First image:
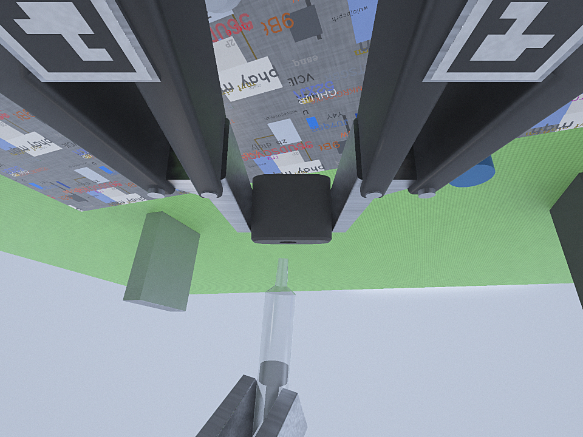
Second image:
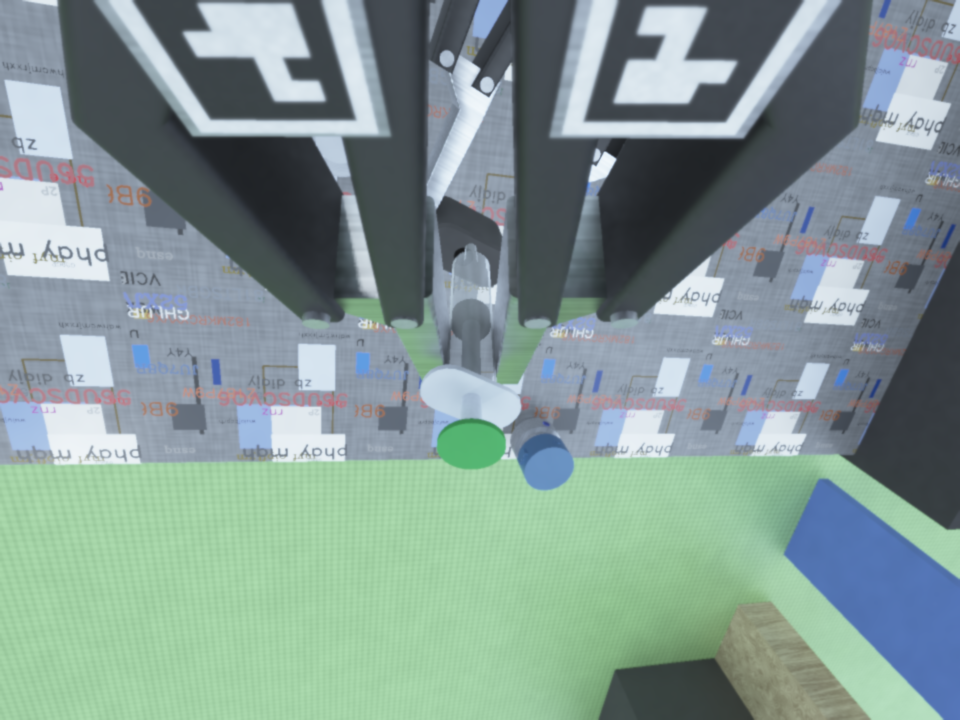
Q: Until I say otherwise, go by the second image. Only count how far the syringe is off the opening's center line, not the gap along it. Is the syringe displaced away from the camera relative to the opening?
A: No

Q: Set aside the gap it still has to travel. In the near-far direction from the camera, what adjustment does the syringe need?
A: Move it farther from the camera.

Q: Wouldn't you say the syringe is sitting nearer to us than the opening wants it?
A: Yes

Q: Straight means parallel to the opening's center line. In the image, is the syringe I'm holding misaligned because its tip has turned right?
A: Yes

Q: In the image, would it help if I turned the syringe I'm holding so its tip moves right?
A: No

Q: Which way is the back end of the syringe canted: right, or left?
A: It's canted left.

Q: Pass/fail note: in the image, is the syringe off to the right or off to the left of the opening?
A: Off to the right
